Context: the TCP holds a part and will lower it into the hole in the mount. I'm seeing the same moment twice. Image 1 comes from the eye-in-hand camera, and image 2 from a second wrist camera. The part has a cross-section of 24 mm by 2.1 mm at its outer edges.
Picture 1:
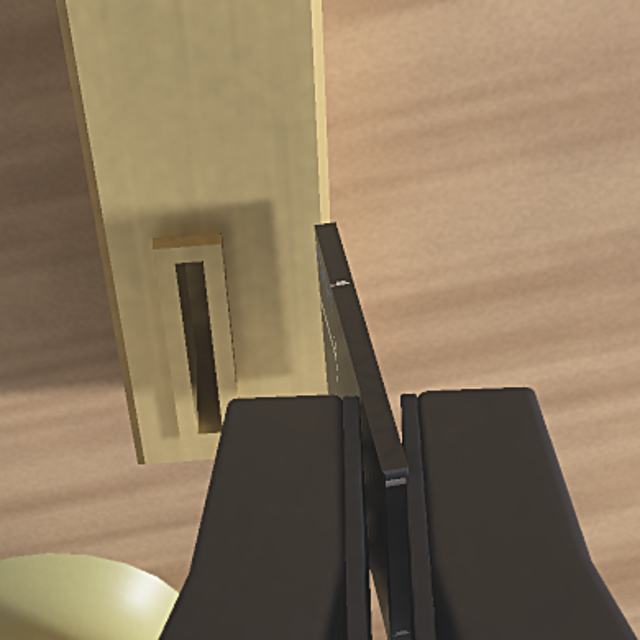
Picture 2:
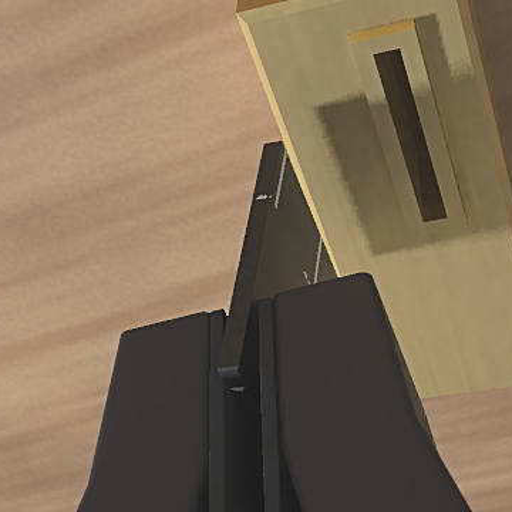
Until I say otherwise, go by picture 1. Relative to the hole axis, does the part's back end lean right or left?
right
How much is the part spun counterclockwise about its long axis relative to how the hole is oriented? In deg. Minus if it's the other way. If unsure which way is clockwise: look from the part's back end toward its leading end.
1
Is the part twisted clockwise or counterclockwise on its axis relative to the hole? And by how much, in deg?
1° counterclockwise
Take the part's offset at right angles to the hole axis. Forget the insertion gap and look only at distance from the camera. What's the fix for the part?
Move it away from the camera.
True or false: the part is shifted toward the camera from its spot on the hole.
True
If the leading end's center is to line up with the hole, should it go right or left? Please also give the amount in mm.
13.8 mm left
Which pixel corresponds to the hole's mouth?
(200, 352)
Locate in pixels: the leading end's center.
(331, 315)
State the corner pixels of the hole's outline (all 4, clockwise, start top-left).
(174, 263), (203, 261), (223, 432), (197, 434)
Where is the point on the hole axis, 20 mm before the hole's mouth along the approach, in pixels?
(202, 498)
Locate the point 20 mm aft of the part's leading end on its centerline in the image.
(370, 460)
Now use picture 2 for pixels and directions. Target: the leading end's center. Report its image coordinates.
(305, 218)
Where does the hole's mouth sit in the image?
(412, 140)
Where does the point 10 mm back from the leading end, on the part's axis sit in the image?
(295, 281)
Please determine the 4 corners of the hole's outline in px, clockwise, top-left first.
(372, 54), (399, 48), (447, 218), (423, 222)
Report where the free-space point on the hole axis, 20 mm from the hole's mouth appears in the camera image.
(421, 268)
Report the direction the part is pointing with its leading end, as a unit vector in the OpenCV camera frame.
[0.19, -0.66, 0.73]
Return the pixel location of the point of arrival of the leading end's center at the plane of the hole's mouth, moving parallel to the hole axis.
(306, 203)
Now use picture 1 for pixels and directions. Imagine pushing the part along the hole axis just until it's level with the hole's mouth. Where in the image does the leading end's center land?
(329, 298)
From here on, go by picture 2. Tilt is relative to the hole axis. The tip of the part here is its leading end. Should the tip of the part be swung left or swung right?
It should be swung left.
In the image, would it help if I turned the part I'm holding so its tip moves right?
No
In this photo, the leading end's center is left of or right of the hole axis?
left
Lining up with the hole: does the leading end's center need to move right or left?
right
